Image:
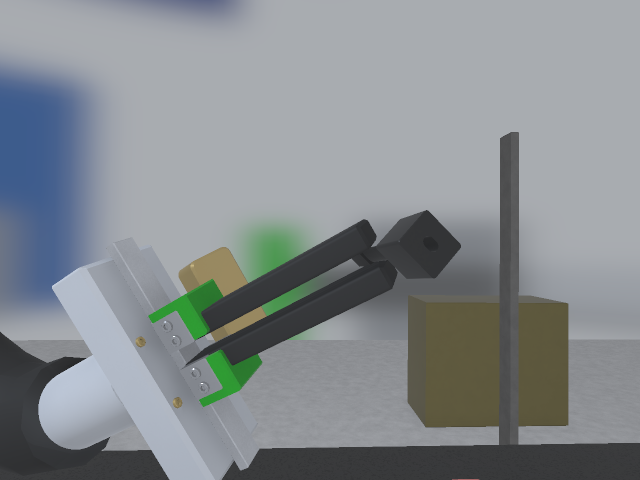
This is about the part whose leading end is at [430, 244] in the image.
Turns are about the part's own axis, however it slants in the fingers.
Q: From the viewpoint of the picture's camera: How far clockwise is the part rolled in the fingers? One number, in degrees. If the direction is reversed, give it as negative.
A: -16
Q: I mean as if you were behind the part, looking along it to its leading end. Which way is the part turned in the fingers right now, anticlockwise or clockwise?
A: clockwise
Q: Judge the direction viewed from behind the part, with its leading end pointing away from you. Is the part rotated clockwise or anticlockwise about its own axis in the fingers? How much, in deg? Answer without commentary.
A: clockwise, 16 deg
